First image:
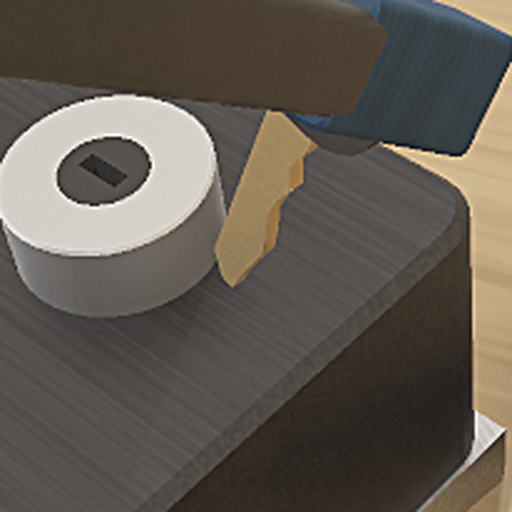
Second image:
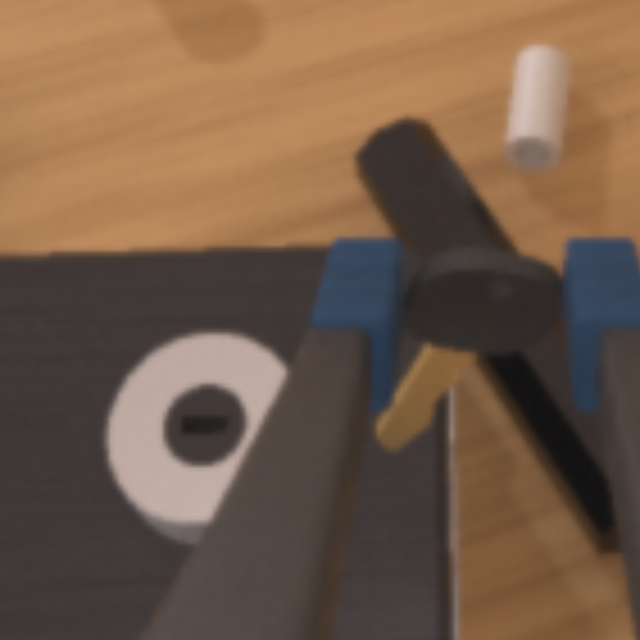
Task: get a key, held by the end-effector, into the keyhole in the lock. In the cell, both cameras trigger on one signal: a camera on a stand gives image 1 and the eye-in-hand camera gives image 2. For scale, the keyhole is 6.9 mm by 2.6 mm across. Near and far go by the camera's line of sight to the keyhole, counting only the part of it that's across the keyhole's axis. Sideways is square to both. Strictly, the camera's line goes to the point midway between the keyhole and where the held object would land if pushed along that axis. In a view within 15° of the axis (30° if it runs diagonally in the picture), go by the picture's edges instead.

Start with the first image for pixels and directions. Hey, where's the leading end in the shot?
(233, 277)
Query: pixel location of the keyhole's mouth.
(103, 170)
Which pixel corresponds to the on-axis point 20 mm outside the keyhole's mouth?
(71, 47)
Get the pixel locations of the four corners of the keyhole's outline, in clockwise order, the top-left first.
(78, 165), (92, 153), (128, 176), (114, 188)
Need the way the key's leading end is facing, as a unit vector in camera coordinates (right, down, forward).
[-0.20, 0.47, 0.86]
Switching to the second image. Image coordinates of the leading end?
(392, 443)
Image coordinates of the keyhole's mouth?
(204, 425)
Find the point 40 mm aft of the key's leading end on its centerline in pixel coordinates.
(485, 299)
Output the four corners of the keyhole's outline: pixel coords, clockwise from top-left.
(182, 417), (228, 415), (227, 432), (180, 434)
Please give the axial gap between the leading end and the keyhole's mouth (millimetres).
2.2 mm
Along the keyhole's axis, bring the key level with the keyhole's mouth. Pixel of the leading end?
(392, 447)
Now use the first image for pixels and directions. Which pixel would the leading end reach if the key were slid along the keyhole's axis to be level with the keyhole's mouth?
(235, 290)
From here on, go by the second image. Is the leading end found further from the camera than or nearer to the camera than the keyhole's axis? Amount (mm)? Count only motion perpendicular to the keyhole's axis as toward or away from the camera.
nearer, 13.7 mm
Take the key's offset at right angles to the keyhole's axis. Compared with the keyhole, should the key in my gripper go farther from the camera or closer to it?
It should go farther from the camera.
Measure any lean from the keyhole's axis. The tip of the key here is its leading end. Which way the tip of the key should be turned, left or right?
It should be turned to the right.
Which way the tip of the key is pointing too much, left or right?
It points too much to the left.
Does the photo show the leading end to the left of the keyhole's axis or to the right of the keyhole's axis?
right
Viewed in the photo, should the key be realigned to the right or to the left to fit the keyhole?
Left
